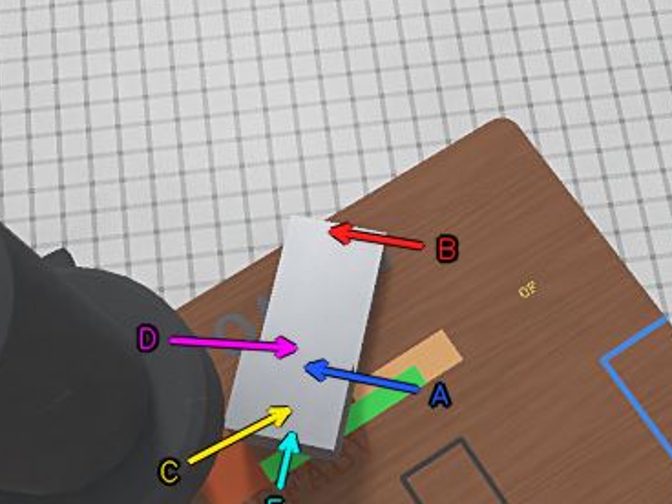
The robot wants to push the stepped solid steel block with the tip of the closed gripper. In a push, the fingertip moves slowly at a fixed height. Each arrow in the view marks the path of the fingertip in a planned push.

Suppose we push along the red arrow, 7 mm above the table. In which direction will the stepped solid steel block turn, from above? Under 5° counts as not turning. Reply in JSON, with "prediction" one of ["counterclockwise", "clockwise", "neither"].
{"prediction": "counterclockwise"}
